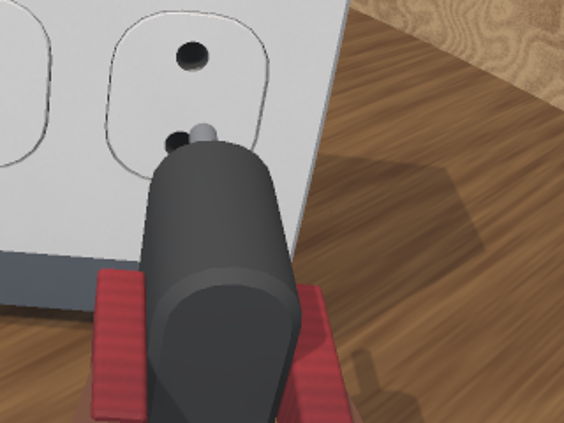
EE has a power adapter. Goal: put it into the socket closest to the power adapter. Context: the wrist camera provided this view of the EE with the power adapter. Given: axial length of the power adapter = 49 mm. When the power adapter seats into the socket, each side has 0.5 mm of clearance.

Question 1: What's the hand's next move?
It's lined up and straight, so slide it straight in.
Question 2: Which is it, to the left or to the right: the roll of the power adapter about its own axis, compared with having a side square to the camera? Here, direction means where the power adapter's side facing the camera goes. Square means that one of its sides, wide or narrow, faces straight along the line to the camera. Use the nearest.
Right
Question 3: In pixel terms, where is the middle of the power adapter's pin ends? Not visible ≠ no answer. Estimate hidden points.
[194, 184]
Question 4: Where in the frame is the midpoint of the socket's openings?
[186, 102]
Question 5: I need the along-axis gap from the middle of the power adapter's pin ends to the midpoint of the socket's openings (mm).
29.7 mm
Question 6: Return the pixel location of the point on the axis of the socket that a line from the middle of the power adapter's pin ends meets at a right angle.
[194, 184]
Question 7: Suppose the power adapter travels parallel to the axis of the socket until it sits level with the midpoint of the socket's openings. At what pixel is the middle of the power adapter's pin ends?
[186, 102]
